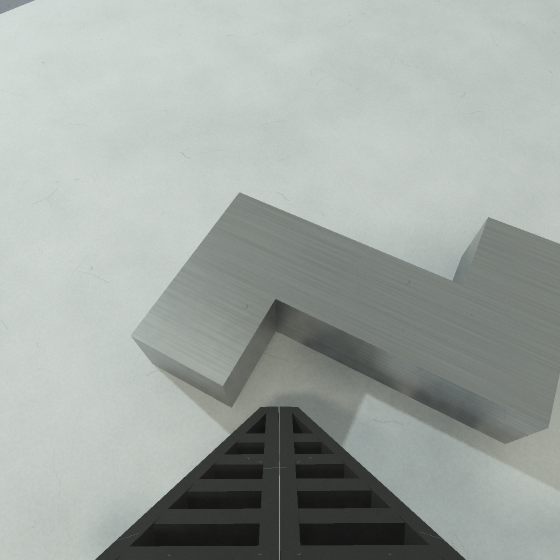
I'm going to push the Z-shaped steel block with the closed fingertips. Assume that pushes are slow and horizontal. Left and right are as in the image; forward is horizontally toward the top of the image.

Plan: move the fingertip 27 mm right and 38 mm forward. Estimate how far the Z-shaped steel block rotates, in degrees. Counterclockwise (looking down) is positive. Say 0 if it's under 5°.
0

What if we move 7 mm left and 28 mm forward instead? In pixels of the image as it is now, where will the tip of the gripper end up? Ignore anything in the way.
(254, 328)
